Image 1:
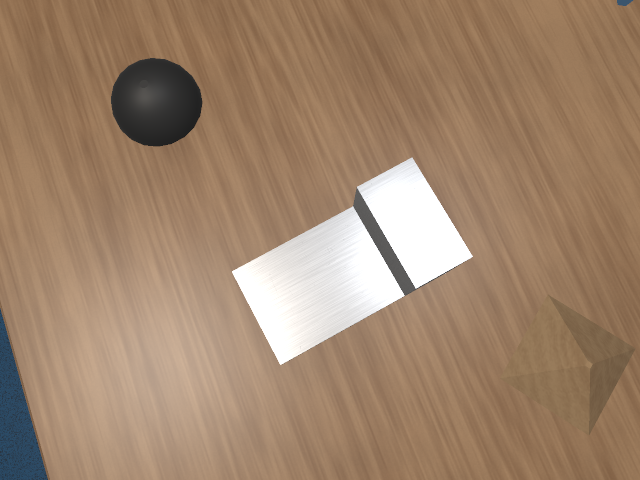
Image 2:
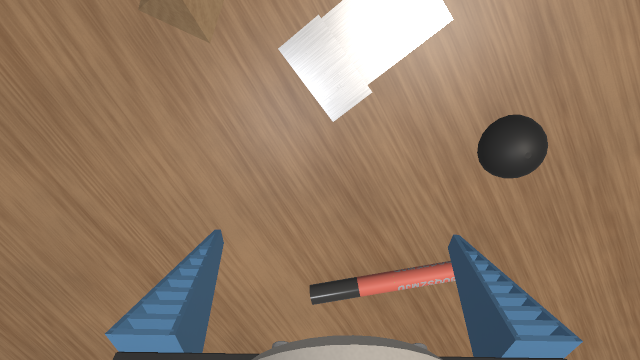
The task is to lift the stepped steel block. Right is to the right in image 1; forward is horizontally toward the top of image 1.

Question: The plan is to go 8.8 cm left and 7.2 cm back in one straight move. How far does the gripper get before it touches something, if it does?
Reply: All the way
